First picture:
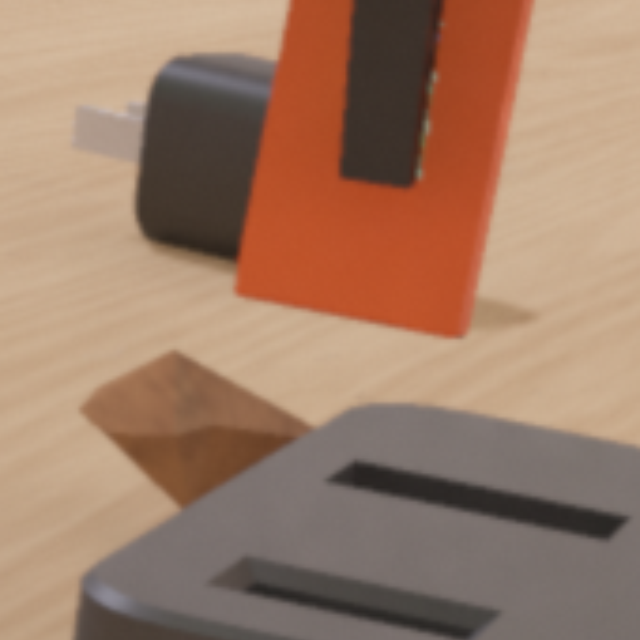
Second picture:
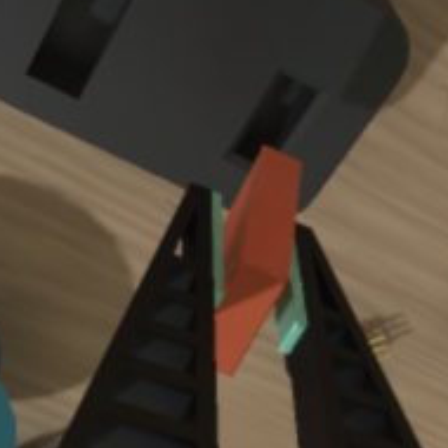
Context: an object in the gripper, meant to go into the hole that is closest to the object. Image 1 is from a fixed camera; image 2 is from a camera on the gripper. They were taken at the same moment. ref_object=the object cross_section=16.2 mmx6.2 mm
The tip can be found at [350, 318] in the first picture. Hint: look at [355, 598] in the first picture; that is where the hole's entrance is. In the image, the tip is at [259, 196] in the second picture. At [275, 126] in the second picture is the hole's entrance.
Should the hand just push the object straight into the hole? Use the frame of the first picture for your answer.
Not yet. Tilt the object's back end 3° to the left and 9° toward the viewer, pivoting on its tip. Roll it 6° clockwise, as seen from its back end. Shift the object 3.3 mm to the right and 3.0 mm toward the viewer. Then push it straight in.
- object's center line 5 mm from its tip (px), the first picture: [364, 248]
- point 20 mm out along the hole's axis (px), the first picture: [396, 326]
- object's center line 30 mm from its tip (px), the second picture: [240, 297]
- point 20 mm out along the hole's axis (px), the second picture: [285, 184]
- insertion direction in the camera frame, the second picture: [0.01, -0.53, 0.85]
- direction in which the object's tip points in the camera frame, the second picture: [0.15, -0.45, 0.88]
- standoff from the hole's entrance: 19.5 mm
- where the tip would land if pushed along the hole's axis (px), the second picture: [253, 139]
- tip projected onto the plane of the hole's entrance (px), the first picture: [312, 580]
